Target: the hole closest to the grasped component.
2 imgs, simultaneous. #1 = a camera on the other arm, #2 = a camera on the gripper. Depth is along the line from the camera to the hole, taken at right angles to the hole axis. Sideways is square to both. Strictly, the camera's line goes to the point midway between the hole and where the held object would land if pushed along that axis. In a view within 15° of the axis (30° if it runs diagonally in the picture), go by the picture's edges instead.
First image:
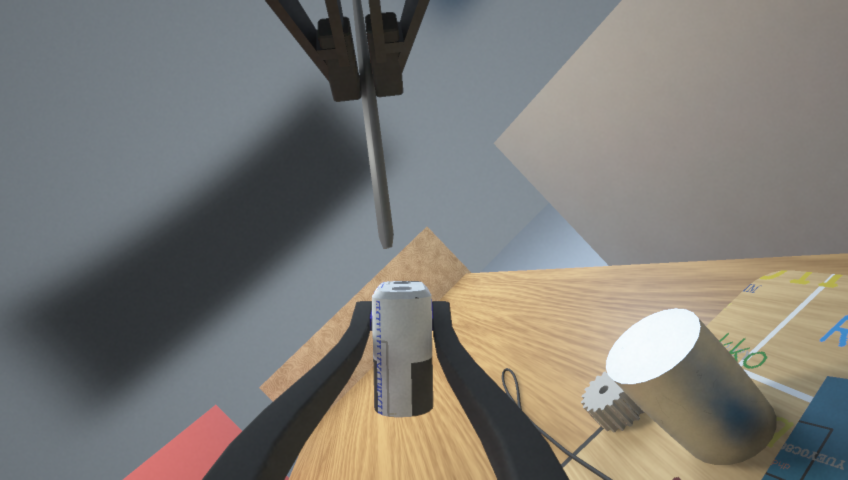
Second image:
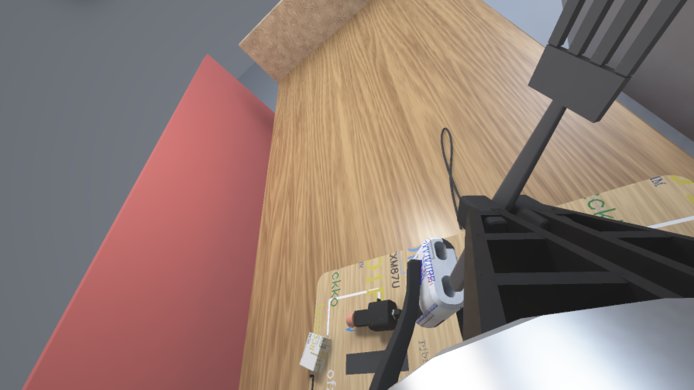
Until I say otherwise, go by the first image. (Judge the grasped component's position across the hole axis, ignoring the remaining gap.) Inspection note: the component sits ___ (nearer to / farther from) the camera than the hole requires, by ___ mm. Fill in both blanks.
Nearer to, 5.7 mm
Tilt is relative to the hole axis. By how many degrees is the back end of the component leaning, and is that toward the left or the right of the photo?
6°, toward the left.
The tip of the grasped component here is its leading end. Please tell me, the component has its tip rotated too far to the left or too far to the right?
Too far to the right.
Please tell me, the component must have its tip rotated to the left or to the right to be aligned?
To the left.
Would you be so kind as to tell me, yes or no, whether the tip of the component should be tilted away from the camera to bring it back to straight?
Yes
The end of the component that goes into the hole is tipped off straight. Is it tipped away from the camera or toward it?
toward
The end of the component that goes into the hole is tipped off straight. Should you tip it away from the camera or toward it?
away
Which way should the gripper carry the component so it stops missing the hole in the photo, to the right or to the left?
It should carry it to the right.
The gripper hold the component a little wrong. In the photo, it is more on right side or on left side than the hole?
Left side
